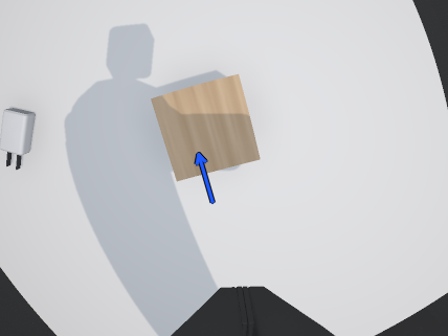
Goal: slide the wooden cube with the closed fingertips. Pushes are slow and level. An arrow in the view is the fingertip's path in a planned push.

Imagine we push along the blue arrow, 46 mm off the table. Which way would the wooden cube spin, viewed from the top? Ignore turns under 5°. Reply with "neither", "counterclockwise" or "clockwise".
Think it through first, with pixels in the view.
The push goes from [212, 201] to [198, 154].
In the view, it goes mostly up.
The center of mass is at [206, 124].
The push's line passes left of the center of mass.
Pushing up, left of the center of mass, turns it clockwise.
Answer: clockwise
